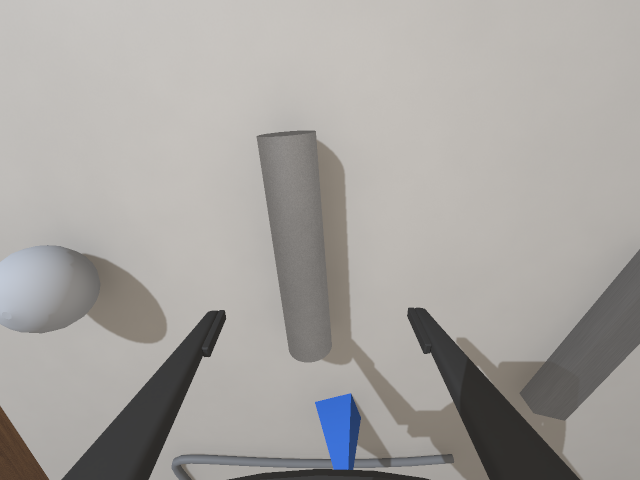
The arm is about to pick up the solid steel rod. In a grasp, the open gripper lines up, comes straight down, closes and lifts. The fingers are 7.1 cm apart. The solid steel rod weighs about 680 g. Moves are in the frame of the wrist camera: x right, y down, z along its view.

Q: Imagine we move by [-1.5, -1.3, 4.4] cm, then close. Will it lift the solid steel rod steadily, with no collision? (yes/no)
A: no

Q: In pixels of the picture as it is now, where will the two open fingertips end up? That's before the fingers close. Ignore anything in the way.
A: [222, 269] and [354, 268]

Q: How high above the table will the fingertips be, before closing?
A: 2.8 cm

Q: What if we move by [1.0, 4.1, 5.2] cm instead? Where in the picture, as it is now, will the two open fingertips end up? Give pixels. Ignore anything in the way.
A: [273, 363] and [398, 361]

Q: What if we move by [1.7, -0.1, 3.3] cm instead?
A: [281, 294] and [422, 292]
